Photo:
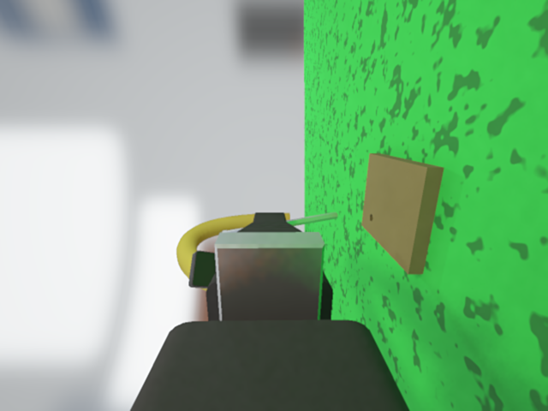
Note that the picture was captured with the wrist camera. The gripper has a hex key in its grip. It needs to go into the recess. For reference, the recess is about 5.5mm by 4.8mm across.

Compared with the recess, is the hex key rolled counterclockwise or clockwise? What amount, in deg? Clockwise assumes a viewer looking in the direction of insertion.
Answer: Hard to tell from this view: probably between 53° clockwise and 13° counterclockwise. I'd look again from closer, or from another side.

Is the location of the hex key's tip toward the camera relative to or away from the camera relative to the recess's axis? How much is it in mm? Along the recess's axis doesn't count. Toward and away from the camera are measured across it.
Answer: toward, 0.8 mm

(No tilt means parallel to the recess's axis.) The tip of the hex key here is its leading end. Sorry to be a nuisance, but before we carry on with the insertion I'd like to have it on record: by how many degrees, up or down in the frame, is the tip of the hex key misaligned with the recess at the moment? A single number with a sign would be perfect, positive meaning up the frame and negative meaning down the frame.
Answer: +10°

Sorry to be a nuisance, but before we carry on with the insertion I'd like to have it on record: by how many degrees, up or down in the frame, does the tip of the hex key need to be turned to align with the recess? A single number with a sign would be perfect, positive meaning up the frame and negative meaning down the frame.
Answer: -10°
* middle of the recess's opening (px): (371, 217)
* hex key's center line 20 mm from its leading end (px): (308, 220)
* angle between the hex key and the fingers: 82°
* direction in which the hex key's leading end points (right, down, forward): [0.98, -0.16, 0.11]
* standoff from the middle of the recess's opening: 23.8 mm
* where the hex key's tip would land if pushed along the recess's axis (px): (371, 215)
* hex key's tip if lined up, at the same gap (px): (336, 217)
